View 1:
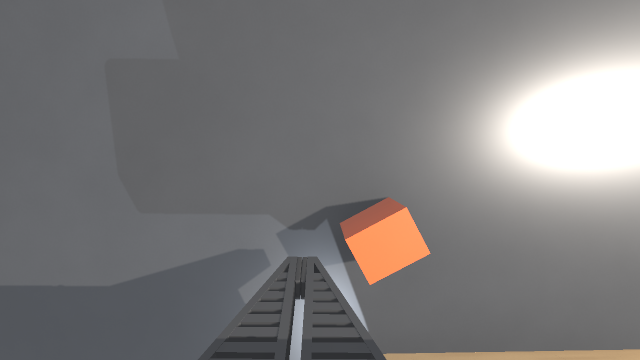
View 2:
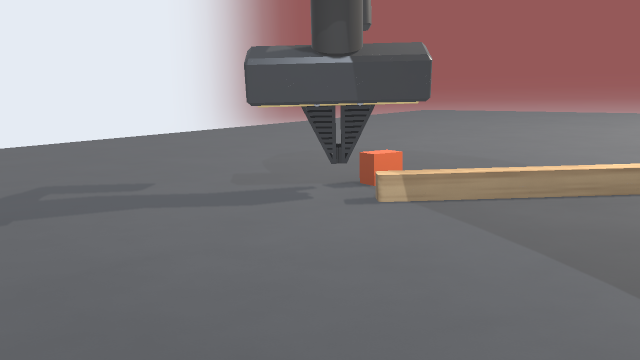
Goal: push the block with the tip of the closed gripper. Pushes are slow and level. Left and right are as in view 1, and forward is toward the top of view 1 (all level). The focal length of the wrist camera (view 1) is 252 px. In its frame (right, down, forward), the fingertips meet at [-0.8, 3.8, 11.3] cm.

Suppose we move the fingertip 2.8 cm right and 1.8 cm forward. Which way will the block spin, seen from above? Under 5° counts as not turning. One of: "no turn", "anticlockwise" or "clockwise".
clockwise

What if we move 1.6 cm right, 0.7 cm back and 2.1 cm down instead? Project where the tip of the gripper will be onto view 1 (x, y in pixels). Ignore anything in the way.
[334, 261]
